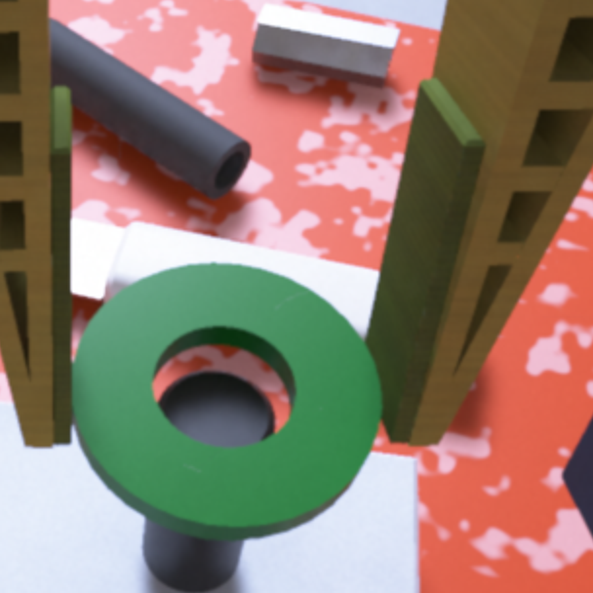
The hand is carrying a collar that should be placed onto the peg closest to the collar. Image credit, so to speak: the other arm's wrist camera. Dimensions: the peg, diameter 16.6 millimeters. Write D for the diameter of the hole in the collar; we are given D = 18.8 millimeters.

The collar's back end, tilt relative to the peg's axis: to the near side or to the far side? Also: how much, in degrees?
Near side, 4 degrees
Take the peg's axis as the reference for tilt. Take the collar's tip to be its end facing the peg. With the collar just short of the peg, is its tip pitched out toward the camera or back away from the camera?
Back away from the camera
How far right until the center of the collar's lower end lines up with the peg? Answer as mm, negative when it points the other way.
0
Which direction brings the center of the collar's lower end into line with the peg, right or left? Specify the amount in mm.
0 mm
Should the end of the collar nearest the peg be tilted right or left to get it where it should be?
right
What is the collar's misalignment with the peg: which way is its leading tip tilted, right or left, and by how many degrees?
Left, 2 degrees
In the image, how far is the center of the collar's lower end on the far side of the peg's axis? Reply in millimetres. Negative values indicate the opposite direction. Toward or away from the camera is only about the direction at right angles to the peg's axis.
0
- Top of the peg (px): [216, 413]
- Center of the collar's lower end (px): [219, 402]
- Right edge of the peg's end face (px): [268, 422]
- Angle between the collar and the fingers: 22 degrees
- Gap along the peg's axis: 2 mm
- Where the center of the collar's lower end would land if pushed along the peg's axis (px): [217, 410]
